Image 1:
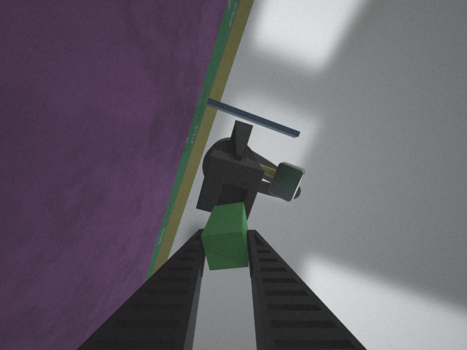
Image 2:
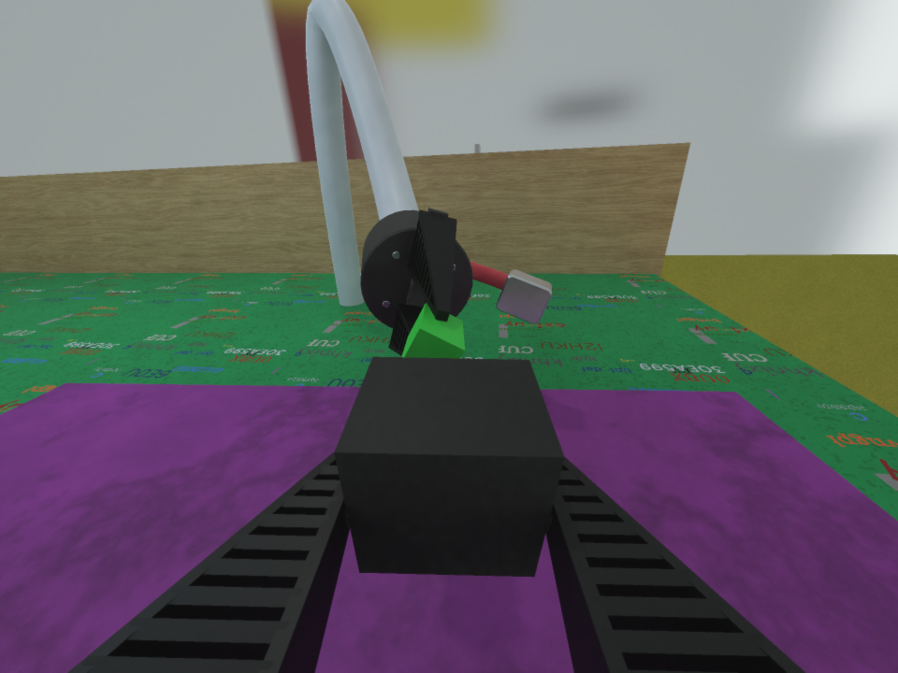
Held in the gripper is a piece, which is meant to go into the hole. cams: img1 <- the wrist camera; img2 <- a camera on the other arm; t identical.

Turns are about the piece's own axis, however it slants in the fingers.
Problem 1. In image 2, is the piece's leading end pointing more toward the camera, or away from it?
Toward
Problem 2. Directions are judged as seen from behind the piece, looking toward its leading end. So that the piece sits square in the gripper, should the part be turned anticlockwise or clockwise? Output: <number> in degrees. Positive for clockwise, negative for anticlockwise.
12.2
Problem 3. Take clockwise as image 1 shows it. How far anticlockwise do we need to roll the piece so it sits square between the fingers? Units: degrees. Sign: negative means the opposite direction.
-12.2
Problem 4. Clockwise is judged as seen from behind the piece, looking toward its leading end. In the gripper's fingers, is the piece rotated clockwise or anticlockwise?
Anticlockwise
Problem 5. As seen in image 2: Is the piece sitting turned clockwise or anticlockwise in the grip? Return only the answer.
Clockwise
